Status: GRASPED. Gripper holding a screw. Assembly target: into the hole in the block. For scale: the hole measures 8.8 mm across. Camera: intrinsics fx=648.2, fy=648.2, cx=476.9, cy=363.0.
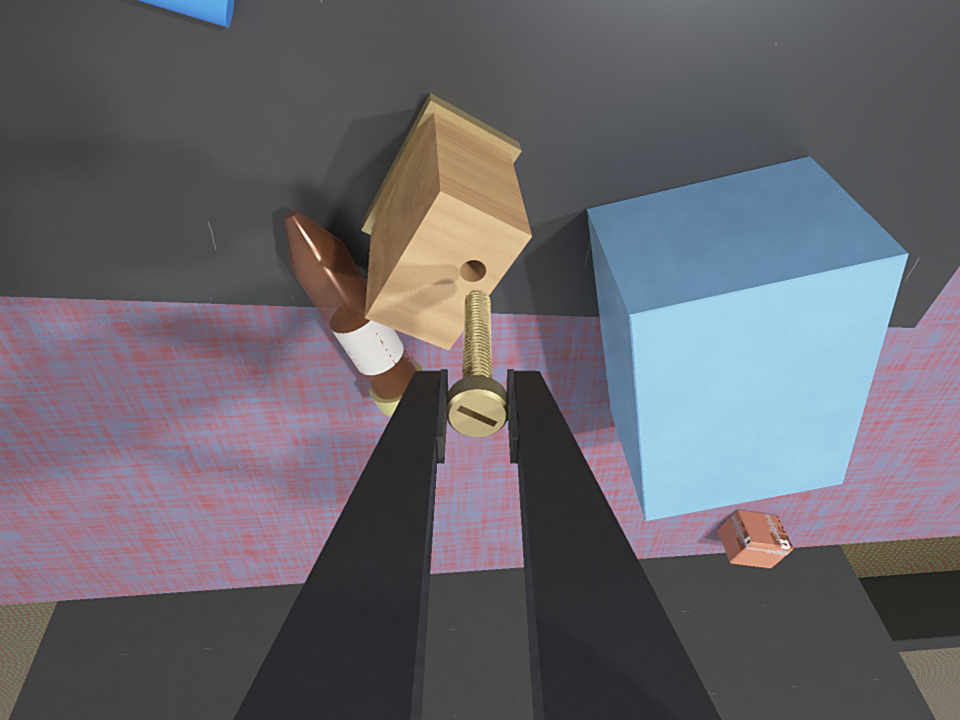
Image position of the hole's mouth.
(473, 271)

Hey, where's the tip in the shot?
(477, 299)

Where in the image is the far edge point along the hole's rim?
(474, 282)

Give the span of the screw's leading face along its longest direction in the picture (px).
25

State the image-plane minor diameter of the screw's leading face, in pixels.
21

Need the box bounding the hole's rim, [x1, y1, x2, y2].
[459, 259, 486, 282]

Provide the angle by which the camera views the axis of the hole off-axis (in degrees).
35

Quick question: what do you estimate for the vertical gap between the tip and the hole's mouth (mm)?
16.9

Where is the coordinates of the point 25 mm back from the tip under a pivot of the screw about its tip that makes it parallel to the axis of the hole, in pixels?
(484, 354)

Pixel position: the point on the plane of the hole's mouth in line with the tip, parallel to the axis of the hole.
(473, 268)

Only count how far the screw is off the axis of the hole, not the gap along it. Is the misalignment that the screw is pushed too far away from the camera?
No

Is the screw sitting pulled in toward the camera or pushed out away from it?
Pulled in toward the camera, 1.2 mm.

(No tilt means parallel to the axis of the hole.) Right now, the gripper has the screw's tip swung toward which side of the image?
Right

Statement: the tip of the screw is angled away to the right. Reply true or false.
true

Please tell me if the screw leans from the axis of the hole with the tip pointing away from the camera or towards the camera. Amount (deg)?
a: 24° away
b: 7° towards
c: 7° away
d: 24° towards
c

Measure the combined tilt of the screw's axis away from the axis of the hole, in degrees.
8
